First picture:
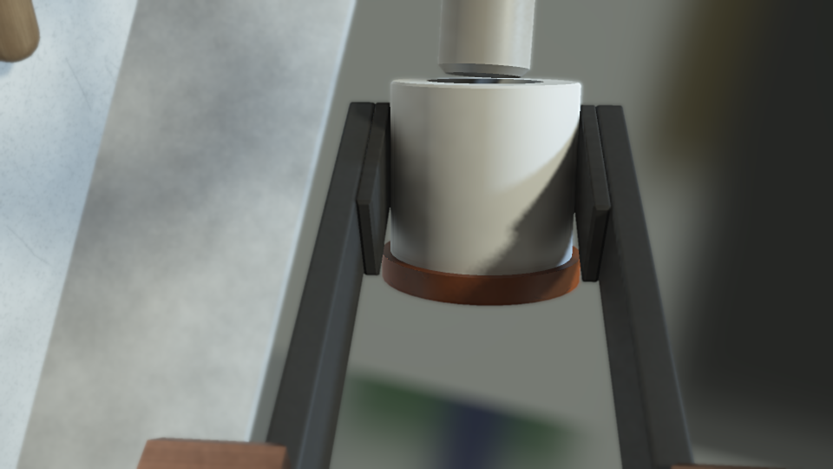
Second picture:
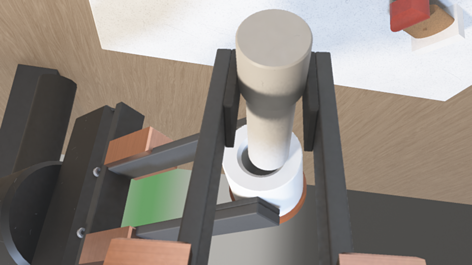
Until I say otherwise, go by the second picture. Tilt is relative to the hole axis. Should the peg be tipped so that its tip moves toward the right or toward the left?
Its tip should move toward the right.
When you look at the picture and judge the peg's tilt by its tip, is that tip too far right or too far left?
The tip is too far left.
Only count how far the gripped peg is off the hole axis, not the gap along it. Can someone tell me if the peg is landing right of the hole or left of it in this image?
It's landing right of it.
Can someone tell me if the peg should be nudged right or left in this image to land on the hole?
It should be nudged left.
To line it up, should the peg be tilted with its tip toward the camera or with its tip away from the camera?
Tilt it 3° with its tip toward the camera.
